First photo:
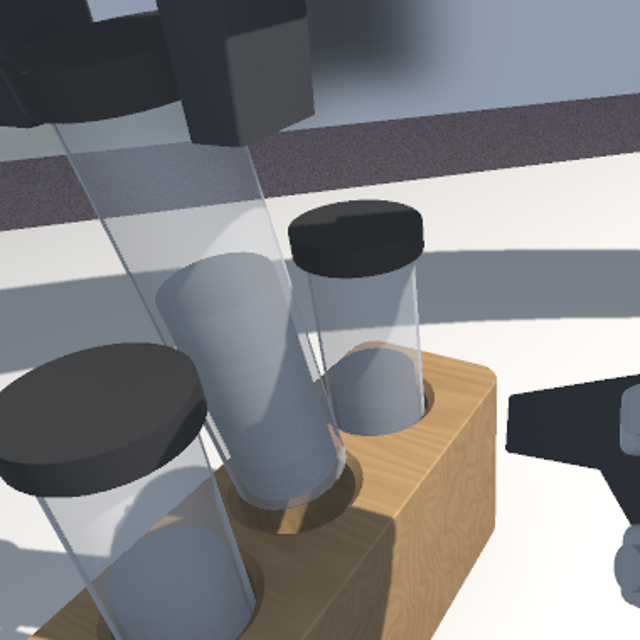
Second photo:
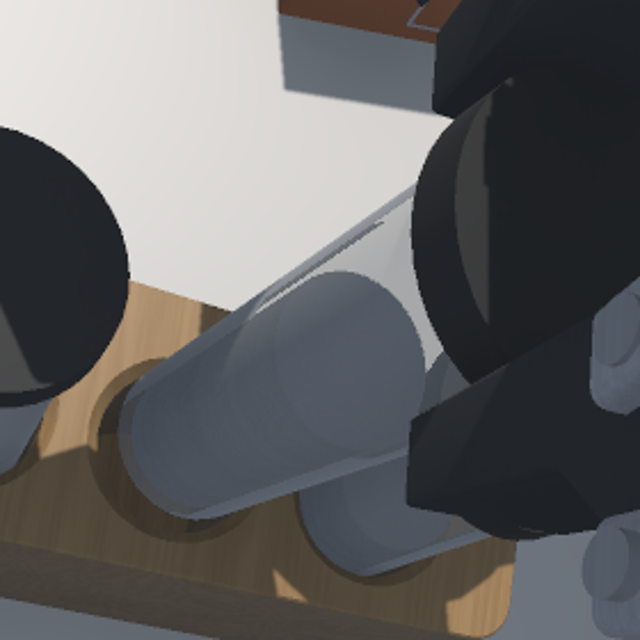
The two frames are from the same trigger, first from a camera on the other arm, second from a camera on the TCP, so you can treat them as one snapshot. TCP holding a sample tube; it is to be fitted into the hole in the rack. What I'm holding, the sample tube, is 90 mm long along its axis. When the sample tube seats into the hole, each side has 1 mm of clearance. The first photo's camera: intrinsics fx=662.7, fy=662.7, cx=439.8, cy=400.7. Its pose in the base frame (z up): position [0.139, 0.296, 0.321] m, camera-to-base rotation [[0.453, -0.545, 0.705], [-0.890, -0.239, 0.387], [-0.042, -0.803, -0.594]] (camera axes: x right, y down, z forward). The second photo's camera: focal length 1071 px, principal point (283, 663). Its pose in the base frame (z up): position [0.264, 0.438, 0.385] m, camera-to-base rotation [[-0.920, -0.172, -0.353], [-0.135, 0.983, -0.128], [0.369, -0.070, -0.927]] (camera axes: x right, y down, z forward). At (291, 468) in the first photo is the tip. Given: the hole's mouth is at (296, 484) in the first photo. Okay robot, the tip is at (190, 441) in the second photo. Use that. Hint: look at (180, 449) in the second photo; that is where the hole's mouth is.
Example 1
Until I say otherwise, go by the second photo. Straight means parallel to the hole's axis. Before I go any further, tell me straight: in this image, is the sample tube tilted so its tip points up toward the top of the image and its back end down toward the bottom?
Yes
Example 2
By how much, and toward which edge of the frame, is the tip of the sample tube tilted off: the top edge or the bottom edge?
3° toward the top edge
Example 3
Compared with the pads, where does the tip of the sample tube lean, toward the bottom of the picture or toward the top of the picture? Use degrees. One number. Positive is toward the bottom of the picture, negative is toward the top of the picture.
-2
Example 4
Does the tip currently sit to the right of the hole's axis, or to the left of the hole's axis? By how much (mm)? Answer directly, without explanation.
0 mm
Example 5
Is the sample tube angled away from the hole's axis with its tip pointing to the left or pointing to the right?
left
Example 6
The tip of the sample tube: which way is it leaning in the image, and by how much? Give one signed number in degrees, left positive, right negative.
7°
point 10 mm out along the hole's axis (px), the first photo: (288, 451)
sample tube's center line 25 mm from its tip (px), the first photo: (258, 386)
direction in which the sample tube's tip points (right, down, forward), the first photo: [0.13, 0.74, 0.66]
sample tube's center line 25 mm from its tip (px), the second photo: (260, 407)
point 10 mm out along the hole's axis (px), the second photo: (198, 433)
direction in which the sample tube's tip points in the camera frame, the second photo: [-0.48, 0.02, 0.88]
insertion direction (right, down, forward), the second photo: [-0.37, 0.07, 0.93]
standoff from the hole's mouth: 5 mm
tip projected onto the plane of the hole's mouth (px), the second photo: (182, 449)
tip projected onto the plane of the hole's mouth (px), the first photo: (295, 484)
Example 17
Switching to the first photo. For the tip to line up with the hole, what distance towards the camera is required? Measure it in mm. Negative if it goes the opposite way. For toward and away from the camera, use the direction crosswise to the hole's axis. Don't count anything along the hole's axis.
0
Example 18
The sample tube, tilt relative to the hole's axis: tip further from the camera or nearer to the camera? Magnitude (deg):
4° further
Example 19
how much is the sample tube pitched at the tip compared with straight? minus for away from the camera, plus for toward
-4°
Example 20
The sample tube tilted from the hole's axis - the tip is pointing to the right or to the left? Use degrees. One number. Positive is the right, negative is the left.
6
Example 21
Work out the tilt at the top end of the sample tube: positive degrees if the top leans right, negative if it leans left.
-6°
